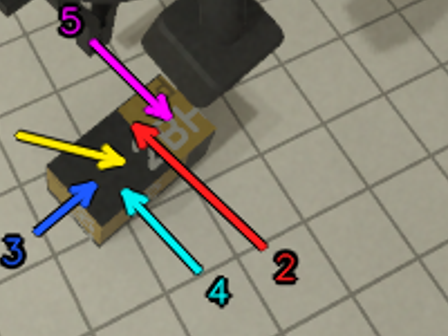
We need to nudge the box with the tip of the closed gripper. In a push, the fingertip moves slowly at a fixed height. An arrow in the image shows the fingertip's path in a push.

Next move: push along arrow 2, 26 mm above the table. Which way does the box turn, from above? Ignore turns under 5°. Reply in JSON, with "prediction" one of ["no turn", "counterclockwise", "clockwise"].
{"prediction": "counterclockwise"}
